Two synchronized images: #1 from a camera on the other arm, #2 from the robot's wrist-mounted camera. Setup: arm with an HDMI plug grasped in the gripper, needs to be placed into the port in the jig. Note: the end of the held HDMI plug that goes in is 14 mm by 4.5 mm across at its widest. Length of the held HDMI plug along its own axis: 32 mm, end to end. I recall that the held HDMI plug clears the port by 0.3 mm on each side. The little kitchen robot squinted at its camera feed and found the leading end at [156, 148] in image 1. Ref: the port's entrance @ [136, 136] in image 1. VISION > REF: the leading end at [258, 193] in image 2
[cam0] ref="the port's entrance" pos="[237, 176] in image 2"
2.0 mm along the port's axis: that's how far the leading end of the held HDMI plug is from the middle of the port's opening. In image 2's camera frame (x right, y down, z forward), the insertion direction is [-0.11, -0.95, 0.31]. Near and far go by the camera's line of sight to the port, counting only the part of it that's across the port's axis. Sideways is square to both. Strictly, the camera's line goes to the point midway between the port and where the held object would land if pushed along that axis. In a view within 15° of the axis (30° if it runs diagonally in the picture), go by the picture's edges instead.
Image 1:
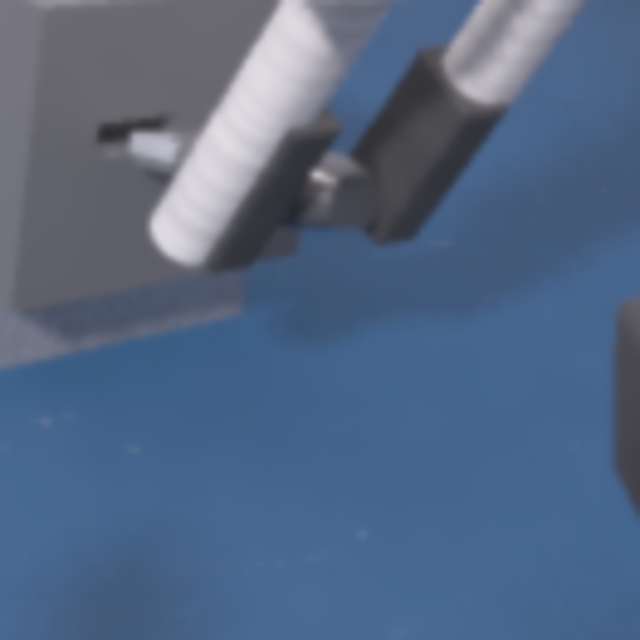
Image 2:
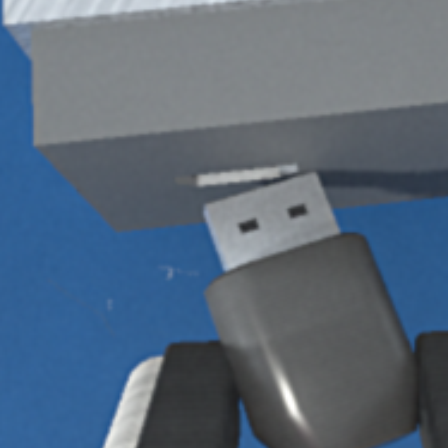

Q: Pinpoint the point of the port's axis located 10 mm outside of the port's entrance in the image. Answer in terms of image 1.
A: [181, 159]
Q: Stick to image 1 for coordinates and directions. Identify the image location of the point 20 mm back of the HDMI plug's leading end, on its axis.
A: [276, 180]
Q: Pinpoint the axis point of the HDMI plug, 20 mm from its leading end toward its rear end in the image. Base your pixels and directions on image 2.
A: [318, 349]
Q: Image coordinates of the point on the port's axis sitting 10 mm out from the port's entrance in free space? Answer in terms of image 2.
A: [244, 258]
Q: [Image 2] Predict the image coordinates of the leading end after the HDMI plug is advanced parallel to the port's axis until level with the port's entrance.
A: [256, 177]
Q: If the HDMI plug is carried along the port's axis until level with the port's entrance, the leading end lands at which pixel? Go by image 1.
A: [147, 144]
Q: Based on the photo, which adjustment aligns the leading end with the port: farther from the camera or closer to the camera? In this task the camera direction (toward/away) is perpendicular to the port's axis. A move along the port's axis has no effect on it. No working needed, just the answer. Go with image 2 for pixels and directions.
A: closer
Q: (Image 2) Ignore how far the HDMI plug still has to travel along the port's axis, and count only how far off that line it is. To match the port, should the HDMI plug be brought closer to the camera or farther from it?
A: Closer
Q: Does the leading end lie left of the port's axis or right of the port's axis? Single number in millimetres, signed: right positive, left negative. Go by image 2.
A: 2.3
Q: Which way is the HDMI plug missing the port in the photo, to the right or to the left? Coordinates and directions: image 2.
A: It's missing it to the right.
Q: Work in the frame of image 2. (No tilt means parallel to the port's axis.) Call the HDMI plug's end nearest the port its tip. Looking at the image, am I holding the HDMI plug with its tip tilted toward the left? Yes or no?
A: Yes
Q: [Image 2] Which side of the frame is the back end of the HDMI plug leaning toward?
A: Right
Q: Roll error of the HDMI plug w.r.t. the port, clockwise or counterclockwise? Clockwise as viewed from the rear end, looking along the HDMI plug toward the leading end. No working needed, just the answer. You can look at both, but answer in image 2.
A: clockwise
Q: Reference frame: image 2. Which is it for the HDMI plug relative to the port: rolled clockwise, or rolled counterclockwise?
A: clockwise
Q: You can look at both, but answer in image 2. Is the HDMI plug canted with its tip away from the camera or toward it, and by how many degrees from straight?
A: Tip away from the camera, 5°
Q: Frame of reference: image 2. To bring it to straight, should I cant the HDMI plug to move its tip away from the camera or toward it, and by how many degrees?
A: Tip toward the camera, 5°
